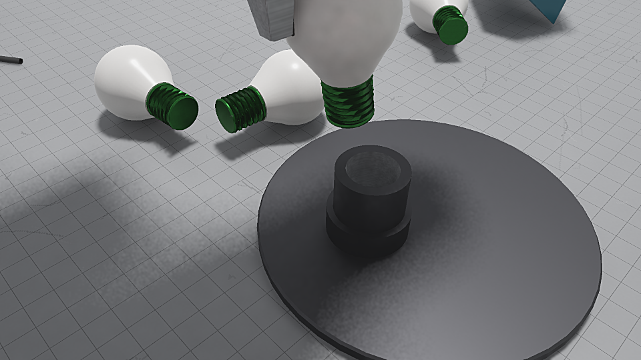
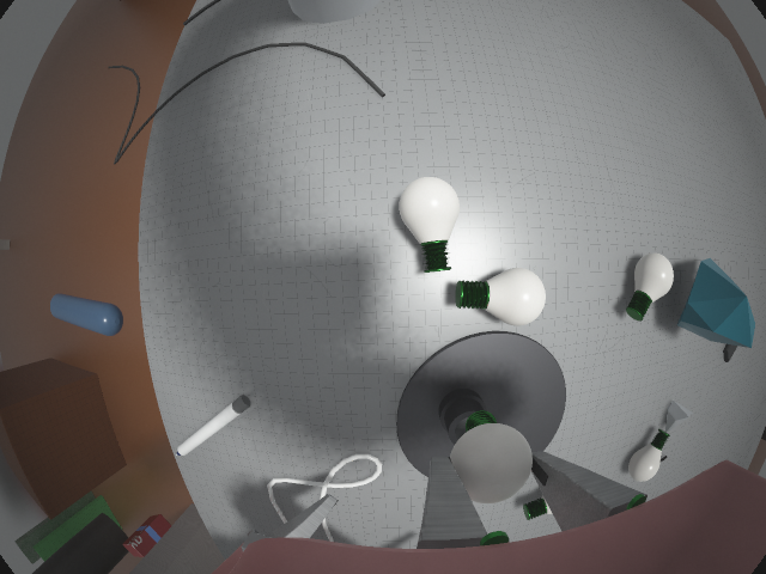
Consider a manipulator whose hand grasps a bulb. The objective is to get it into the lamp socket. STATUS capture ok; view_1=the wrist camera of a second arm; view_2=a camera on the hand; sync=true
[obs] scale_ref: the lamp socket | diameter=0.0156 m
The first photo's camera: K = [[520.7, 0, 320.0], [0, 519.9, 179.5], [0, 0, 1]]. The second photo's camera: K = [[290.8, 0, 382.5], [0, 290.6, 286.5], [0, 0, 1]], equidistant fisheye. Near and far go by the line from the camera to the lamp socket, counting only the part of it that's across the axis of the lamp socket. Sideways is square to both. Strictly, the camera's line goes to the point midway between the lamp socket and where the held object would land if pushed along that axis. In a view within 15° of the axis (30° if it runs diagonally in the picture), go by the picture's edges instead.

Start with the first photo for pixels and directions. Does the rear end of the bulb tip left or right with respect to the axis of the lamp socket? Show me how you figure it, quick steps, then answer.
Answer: Leading end at (350, 113)
30 mm back along its center line: (340, 15)
If it were straight, that would be at (356, 10)
The difference has a component of 15.2 px left
At about 4.19 px/mm, that's 15.2 / 4.19 = 3.6 mm
Its rear end leans asin(3.6 / 30) = 7° that way, so its leading end points right
=> Left
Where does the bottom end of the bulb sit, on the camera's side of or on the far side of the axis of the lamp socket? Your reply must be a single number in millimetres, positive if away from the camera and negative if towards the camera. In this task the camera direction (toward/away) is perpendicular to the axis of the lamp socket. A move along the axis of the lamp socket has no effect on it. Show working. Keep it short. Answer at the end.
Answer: The first photo: leading end at (350, 113), lamp socket at (373, 168)
The second photo: leading end at (480, 423), lamp socket at (470, 430)
Let g be the gap along the axis, d the offset away from the first photo's camera, and s the offset to the right in the first photo
s ≈ -7.7 mm
In the first photo it looks 14.6 mm out along the axis: 0.76 g + 0.65 d + 0.02 s = 14.6
In the second photo it looks 5.3 mm across the axis (right is positive): 0.96 d + 0.29 s = 5.3
Solving: g = 12.7 mm, d = 7.8 mm
=> 7.8
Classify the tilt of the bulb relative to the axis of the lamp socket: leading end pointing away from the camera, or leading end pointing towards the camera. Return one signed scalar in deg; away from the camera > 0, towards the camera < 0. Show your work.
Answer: Leading end at (350, 113)
30 mm back along its center line: (340, 15)
If it were straight, that would be at (356, 10)
The difference has a component of 4.3 px towards the camera
At about 1.82 px/mm, that's 4.3 / 1.82 = 2.4 mm
Its rear end leans asin(2.4 / 30) = 5° that way, so its leading end points away from the camera
=> 5
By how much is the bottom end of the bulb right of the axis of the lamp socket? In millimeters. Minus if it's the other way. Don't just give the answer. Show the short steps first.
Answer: Leading end at (350, 113), lamp socket at (373, 168)
Gap along the axis ≈ 12.8 mm
Pushed straight in, it lands at (347, 149)
Its miss has a component of 26.7 px left
Scale that way ≈ 3.47 px/mm
Offset = 26.7 / 3.47 = 7.7 mm
=> -7.7
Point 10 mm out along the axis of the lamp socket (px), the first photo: (376, 140)
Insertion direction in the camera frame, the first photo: [-0.01, 0.74, 0.67]
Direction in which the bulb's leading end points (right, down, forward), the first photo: [0.12, 0.69, 0.71]
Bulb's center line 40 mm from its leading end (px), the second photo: (493, 478)
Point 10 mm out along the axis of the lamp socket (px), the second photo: (474, 440)
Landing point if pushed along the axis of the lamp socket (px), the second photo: (474, 410)
